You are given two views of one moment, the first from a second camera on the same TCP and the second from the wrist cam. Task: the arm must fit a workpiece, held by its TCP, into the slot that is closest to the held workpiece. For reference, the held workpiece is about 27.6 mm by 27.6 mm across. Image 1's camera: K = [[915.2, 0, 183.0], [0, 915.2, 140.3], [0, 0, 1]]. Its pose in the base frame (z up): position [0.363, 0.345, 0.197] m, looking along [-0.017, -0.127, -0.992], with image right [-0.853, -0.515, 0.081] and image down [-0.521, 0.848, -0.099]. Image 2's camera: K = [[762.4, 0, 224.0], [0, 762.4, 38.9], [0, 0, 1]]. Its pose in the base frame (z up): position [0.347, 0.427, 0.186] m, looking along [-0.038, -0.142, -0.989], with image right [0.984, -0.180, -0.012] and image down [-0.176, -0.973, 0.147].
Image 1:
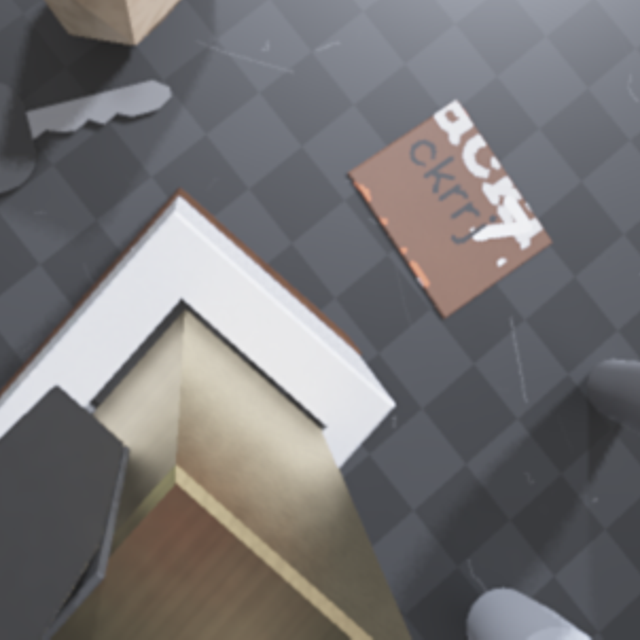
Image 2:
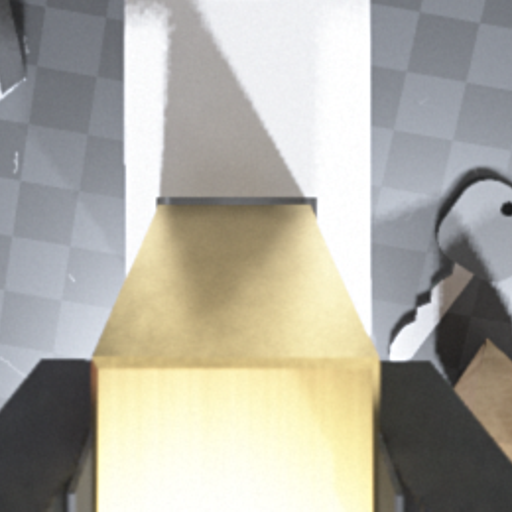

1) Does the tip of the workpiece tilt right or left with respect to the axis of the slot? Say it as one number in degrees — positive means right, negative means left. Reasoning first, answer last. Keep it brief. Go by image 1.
Tip at (193,436)
50 mm back along its center line: (191,604)
If it were straight, that would be at (192,605)
The difference has a component of 0.6 px left
At about 10.24 px/mm, that's 0.6 / 10.24 = 0.1 mm
Its back end leans asin(0.1 / 50) = 0° that way
Final answer: 0
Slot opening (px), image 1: (190,434)
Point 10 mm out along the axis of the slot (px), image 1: (189,457)
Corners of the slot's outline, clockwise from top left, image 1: (181,296), (328,426), (198,571), (52,442)
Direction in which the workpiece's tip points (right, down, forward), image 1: [0.01, 0.00, 1.00]
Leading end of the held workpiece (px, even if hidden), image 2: (234,279)
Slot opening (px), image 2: (237,278)
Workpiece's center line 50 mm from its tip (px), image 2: (234,416)
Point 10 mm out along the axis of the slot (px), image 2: (237,297)
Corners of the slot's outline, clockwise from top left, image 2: (155,196), (318,197), (318,359), (156,359)
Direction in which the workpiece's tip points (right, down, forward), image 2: [0.01, -0.01, 1.00]
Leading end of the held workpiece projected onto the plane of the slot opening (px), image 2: (234,278)
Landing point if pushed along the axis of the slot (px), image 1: (193,436)
